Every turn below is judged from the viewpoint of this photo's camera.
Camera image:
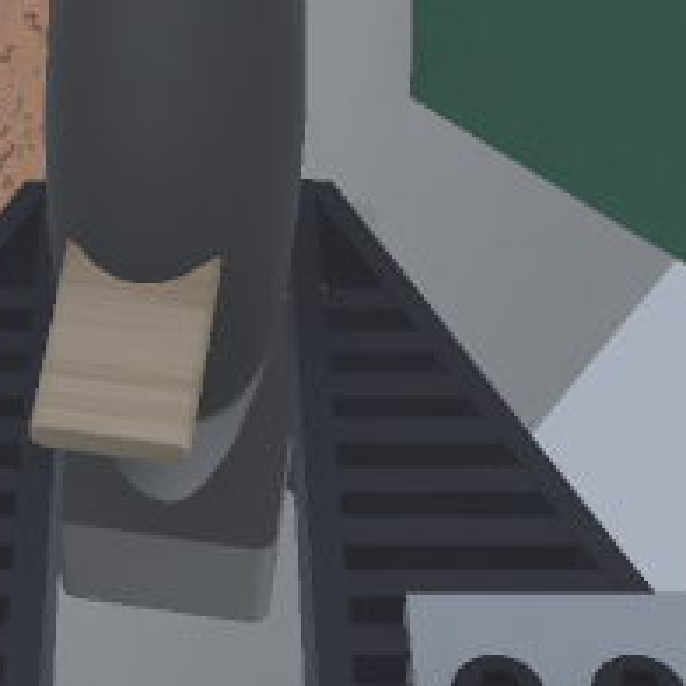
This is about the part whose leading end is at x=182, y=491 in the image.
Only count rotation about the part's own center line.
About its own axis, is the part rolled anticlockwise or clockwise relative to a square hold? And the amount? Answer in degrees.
clockwise, 8.7°
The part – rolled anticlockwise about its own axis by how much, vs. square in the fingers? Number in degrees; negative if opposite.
-8.7
